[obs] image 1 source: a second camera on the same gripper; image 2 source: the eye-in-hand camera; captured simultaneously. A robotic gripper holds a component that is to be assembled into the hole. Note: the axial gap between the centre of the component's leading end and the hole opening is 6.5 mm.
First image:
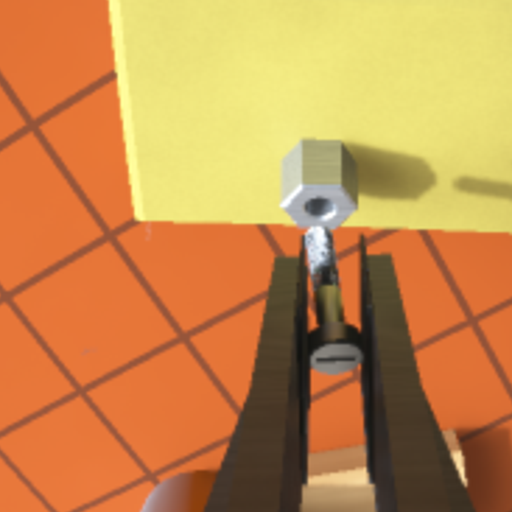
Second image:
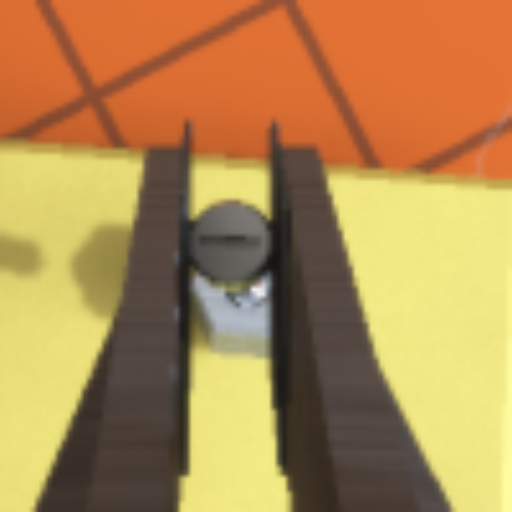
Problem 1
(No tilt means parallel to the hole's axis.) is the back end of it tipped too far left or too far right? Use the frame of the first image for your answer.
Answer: right
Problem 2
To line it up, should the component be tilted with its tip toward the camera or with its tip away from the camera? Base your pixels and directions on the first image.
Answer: Tilt it 5° with its tip toward the camera.
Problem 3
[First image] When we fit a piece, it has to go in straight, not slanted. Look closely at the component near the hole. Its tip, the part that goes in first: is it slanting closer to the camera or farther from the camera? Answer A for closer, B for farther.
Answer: B
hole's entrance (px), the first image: (319, 208)
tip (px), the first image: (319, 234)
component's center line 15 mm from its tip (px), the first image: (330, 314)
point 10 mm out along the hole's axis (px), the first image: (320, 262)
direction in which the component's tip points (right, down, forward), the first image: [-0.12, -0.78, 0.61]
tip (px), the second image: (248, 287)
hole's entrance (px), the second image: (246, 285)
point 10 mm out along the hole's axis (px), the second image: (248, 258)
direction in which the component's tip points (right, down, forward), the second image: [0.09, 0.23, 0.97]
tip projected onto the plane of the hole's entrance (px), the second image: (246, 304)
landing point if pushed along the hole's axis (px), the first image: (319, 200)
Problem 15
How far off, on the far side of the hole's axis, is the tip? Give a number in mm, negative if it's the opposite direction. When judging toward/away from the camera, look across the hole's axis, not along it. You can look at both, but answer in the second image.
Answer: -2
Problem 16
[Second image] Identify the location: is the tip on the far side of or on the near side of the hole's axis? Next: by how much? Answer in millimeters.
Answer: 2 mm to the near side
